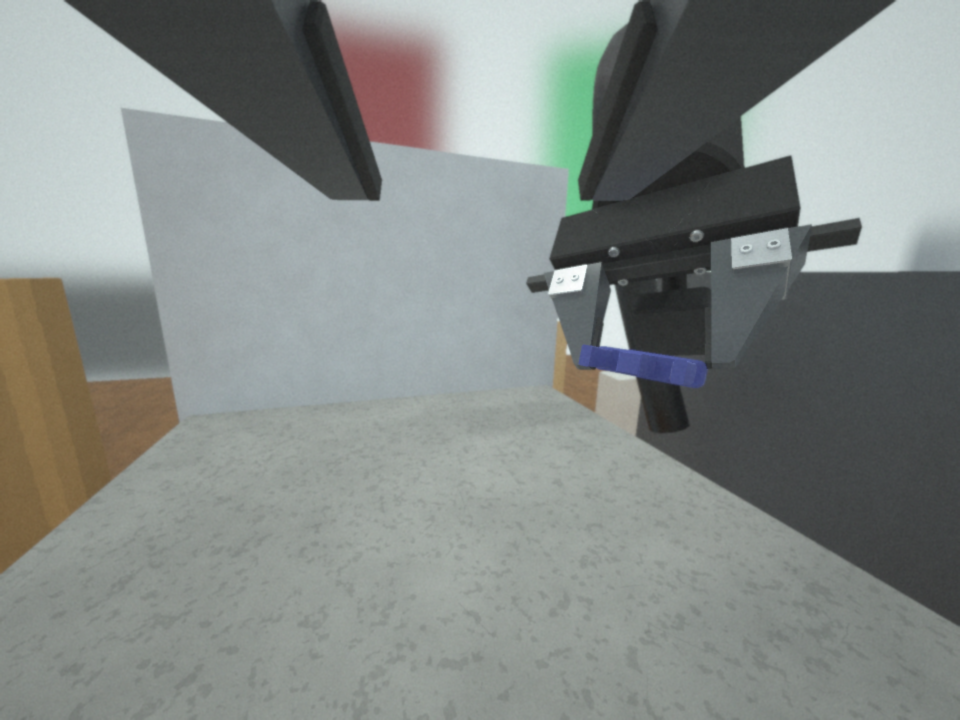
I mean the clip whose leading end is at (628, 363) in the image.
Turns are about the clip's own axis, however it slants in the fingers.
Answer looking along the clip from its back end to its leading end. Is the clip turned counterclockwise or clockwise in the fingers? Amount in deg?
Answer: Counterclockwise, 12°
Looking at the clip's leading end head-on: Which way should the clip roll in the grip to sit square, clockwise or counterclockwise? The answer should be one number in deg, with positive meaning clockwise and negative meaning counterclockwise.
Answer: -12
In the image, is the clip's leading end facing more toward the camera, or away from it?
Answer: Toward
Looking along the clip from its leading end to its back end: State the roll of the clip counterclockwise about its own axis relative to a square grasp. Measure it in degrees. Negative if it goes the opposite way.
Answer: -12
